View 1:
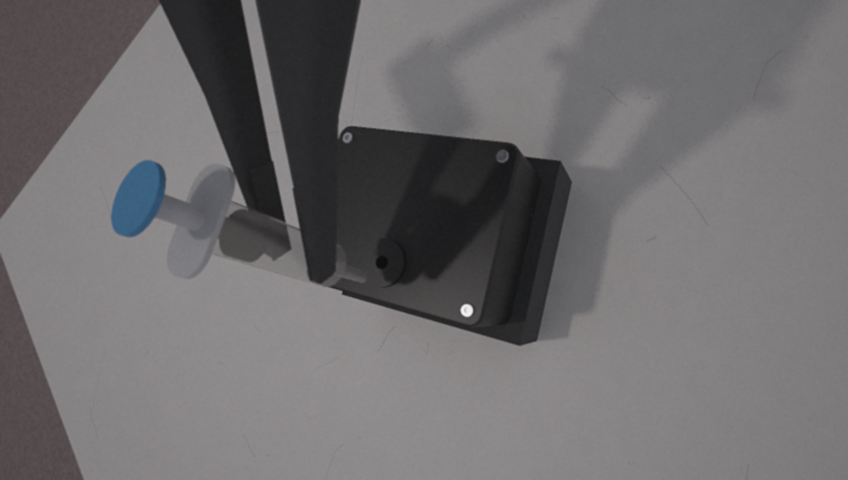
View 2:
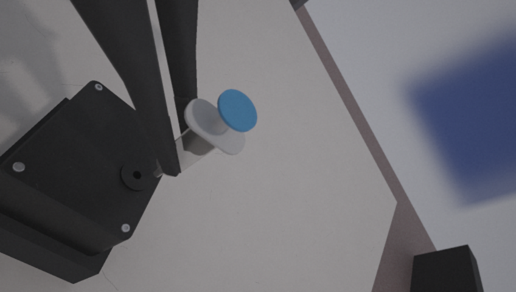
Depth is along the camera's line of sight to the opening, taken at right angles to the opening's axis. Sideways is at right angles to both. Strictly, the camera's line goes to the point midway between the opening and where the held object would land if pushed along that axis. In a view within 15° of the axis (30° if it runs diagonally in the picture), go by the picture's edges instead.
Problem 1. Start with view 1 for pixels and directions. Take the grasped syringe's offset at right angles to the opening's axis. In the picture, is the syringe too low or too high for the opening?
It's too low in the picture.

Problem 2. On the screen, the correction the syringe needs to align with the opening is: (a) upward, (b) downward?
(a) upward

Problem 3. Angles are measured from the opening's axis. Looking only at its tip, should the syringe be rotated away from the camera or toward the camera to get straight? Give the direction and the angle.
Away from the camera, 9°

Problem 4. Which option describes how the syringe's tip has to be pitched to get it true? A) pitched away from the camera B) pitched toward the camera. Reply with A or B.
A

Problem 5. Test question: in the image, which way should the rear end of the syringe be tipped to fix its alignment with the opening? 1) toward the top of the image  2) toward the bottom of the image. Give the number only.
2

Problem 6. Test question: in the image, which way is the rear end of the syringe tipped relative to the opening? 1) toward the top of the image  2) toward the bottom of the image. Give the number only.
1
